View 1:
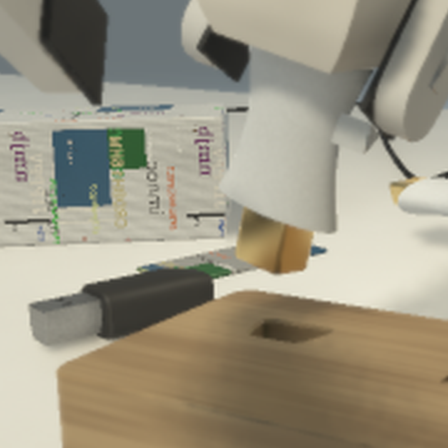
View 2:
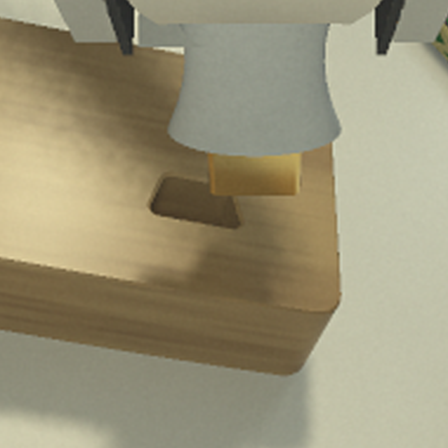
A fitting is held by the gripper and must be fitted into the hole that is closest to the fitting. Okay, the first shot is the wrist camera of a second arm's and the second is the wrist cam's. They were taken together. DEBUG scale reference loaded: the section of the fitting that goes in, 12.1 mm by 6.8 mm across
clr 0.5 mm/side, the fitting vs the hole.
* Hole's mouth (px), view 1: x=286, y=330
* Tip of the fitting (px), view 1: x=266, y=261
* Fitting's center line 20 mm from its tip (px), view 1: x=289, y=145
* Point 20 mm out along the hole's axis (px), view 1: x=281, y=207
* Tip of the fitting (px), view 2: x=254, y=178
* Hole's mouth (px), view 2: x=196, y=199
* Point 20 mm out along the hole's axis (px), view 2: x=232, y=101
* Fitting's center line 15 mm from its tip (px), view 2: x=254, y=98
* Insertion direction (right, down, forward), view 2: [-0.27, 0.66, 0.70]
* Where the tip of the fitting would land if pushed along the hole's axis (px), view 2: x=235, y=223
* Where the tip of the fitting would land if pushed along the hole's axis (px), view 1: x=268, y=319
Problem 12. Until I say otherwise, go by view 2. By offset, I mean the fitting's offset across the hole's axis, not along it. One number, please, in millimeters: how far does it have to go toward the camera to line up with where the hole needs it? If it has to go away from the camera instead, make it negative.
-1.7 mm
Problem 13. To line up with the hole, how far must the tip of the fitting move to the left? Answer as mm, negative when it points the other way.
6.4
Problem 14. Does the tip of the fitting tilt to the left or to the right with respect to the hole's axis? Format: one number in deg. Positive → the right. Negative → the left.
15.2
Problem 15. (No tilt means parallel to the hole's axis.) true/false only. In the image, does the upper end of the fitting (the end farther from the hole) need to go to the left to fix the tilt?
false
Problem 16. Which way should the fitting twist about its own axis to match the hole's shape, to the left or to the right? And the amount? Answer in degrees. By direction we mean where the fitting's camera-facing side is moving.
0.0°
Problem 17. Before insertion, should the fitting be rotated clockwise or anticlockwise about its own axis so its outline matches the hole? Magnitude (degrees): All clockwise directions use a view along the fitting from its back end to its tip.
0.0°
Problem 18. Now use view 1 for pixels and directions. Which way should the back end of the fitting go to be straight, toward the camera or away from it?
Away from the camera, by 9.4°.
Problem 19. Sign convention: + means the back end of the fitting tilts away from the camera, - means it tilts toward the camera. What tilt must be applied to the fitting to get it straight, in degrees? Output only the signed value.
+9.4
